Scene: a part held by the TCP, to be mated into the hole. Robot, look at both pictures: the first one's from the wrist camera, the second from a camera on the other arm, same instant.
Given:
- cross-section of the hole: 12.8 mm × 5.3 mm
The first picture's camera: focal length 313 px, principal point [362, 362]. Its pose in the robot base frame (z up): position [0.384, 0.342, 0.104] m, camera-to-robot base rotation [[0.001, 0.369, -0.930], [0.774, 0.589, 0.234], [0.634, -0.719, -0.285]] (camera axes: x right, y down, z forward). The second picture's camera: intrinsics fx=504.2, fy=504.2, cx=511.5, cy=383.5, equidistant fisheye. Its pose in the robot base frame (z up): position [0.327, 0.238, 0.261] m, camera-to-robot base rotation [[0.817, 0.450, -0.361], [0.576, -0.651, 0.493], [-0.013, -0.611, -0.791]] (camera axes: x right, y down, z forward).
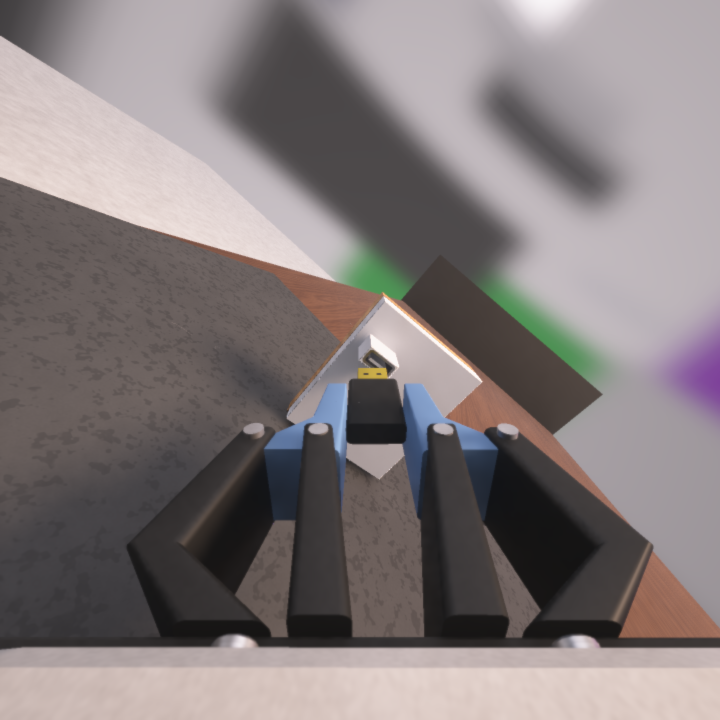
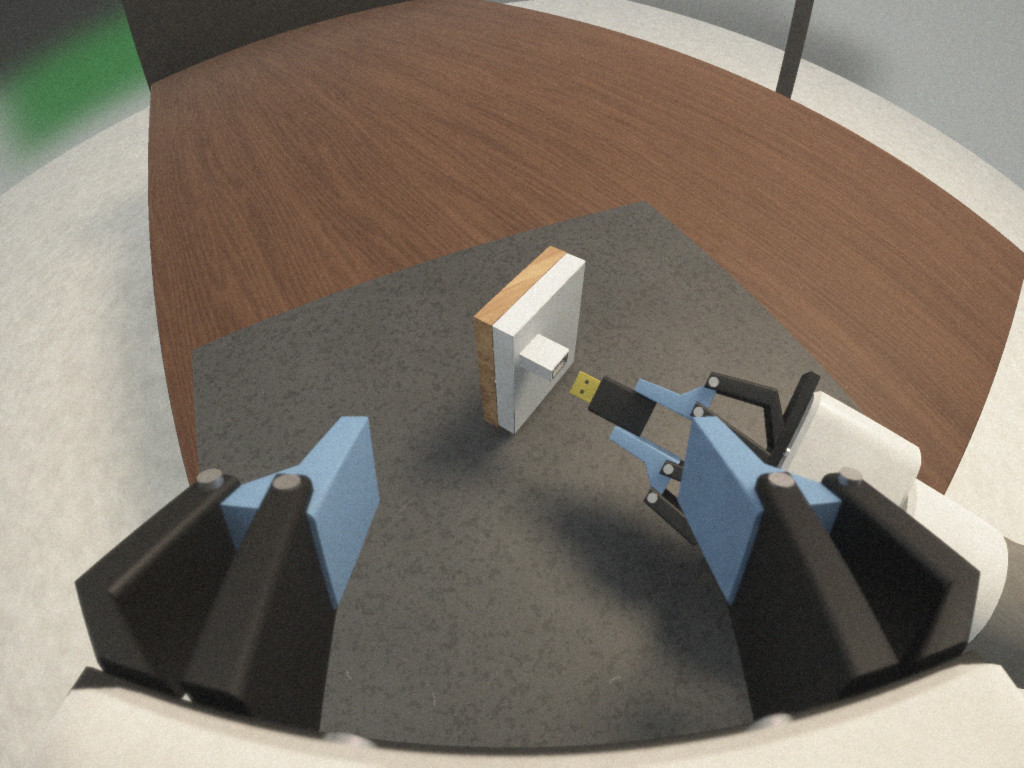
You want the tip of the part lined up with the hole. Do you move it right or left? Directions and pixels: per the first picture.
Right
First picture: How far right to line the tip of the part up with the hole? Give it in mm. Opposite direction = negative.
3.5
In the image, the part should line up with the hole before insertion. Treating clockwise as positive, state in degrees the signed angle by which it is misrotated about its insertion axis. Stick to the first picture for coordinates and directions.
-39°
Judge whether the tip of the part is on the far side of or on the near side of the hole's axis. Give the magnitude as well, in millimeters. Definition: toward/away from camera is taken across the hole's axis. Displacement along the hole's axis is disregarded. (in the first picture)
0.9 mm to the near side
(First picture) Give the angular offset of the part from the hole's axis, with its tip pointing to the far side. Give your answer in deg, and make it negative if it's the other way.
-5
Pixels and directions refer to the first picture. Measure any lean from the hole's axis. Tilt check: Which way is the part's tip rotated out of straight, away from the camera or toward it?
The tip is rotated 5° toward the camera.
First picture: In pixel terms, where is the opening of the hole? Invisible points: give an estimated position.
[378, 364]
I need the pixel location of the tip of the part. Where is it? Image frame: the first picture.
[371, 372]
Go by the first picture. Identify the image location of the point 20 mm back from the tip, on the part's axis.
[373, 397]
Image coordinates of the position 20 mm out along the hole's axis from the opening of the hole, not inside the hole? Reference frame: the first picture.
[381, 382]
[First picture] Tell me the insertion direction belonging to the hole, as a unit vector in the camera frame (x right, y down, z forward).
[0.00, -0.37, 0.93]
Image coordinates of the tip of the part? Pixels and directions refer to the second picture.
[575, 381]
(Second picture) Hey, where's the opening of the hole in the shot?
[560, 365]
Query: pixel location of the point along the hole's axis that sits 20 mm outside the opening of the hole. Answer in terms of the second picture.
[594, 383]
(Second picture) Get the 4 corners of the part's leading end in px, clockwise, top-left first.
[579, 370], [581, 371], [570, 392], [568, 392]
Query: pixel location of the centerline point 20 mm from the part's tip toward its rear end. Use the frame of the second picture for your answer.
[610, 400]
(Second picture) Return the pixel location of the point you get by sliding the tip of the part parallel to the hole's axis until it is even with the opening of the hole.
[556, 372]
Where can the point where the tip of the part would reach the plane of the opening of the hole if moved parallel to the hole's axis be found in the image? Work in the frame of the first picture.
[371, 363]
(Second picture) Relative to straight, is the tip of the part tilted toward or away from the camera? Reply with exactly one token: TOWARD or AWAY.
TOWARD
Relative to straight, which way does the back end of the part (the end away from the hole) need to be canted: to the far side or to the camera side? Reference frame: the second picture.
Camera side
